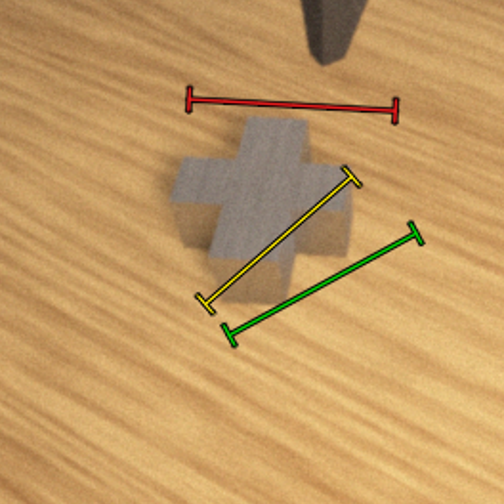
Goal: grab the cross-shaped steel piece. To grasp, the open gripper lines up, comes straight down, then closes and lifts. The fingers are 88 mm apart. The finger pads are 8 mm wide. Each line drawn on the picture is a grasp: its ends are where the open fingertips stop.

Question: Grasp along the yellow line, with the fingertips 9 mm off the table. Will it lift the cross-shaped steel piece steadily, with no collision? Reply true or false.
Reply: true
